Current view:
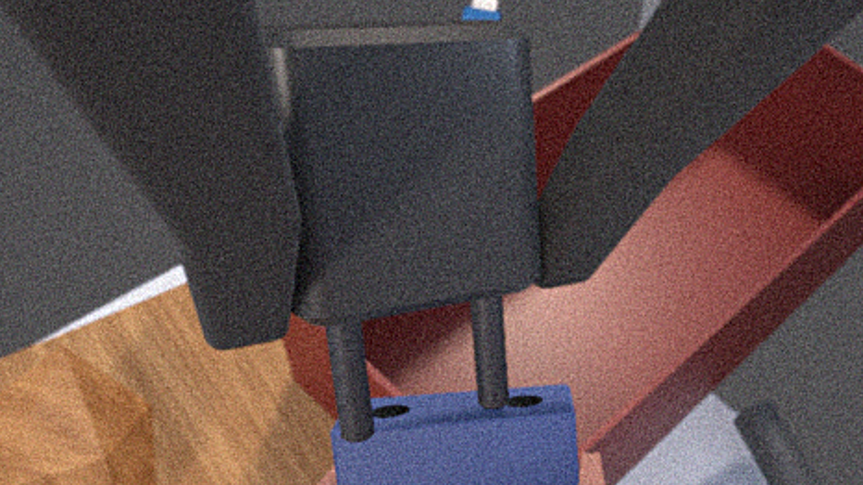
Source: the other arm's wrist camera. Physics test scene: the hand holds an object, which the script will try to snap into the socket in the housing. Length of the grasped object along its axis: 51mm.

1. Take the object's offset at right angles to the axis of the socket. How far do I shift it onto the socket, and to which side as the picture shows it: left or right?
4 mm to the right
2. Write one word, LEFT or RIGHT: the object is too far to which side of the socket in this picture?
LEFT
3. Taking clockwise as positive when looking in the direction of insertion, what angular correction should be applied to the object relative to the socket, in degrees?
22°
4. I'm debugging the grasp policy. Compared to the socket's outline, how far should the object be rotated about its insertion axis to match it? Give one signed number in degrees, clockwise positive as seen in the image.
22°
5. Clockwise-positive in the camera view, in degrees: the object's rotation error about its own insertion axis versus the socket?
-22°
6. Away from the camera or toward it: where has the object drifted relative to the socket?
Toward it
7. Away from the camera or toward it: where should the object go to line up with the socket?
Away from it
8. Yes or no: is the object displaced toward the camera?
Yes
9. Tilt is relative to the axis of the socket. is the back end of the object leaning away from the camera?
no
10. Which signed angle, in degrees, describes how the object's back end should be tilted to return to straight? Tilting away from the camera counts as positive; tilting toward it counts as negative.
+7°
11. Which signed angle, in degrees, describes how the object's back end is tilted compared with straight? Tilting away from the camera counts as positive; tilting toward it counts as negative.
-7°
